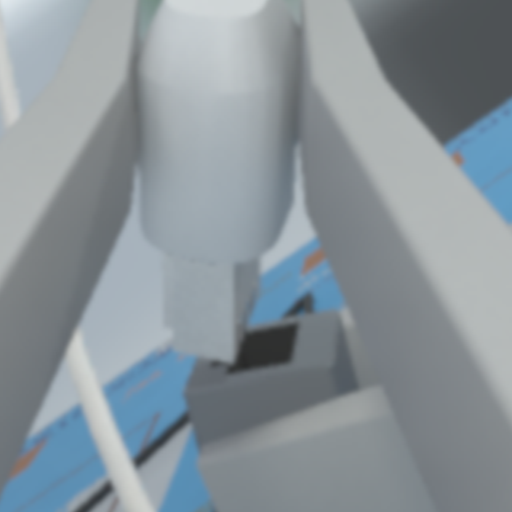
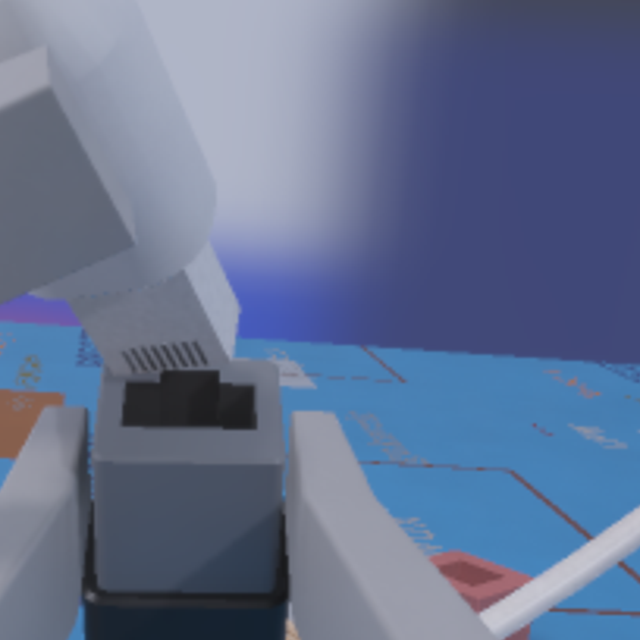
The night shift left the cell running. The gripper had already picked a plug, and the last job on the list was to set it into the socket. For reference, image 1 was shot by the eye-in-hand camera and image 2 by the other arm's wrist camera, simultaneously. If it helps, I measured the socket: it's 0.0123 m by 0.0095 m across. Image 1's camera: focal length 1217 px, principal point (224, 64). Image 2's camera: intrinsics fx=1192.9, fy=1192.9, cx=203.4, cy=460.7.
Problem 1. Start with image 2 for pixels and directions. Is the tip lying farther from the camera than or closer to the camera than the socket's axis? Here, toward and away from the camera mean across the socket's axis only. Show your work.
Image 2: tip at (177, 343), socket at (189, 404)
Image 1: tip at (217, 323), socket at (264, 347)
Let g be the gap along the axis, d the offset away from image 2's camera, and s the offset to the right in image 2
s ≈ -1.2 mm
In image 2 it looks 5.7 mm out along the axis: 0.82 g + 0.58 d = 5.7
In image 1 it looks -4.3 mm across the axis (right is positive): -0.98 d + 0.19 s = -4.3
Solving: g = 4.0 mm, d = 4.2 mm
=> Farther

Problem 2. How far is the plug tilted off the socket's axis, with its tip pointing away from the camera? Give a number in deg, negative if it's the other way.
17

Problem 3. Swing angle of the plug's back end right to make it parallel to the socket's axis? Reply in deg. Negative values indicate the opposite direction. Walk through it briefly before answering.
Tip at (177, 343)
30 mm back along its center line: (39, 92)
If it were straight, that would be at (181, 15)
The difference has a component of 136.6 px left
At about 13.21 px/mm, that's 136.6 / 13.21 = 10.3 mm
Its back end leans asin(10.3 / 30) = 20° that way, so its tip points right
=> 20

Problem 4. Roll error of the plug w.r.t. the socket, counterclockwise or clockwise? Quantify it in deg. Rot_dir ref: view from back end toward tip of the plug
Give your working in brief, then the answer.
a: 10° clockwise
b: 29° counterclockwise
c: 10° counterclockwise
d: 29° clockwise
Across its tip, its midline runs from (121, 349) to (236, 336)
Matched to the socket, that would run from (120, 358) to (237, 327)
So it's rolled about 10° clockwise
=> a
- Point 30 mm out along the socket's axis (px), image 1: (197, 88)
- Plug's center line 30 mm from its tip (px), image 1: (219, 89)
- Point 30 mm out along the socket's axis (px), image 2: (195, 87)
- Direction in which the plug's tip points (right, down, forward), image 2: [0.32, 0.54, 0.78]
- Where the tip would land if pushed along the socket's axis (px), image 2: (177, 379)
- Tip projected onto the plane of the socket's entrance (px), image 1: (226, 358)

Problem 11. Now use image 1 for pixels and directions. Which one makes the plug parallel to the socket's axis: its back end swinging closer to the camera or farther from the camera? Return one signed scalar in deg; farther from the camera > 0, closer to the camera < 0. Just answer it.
24

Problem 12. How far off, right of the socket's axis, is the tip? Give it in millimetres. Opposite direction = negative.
-4.3
